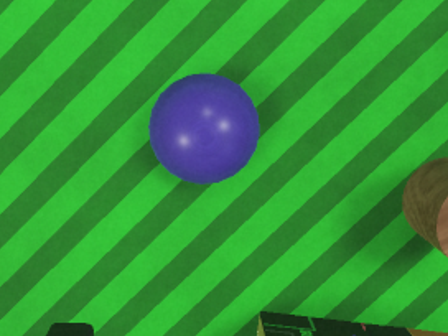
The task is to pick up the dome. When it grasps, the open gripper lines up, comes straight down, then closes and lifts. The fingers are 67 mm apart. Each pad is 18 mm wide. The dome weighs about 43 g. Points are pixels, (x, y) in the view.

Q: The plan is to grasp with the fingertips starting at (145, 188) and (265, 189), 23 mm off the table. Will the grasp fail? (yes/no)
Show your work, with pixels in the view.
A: Way in: clear.
The fingers overlap it by 1 mm from their tips.
They only catch its edge, so the first finger pushes it aside.
Answer: yes
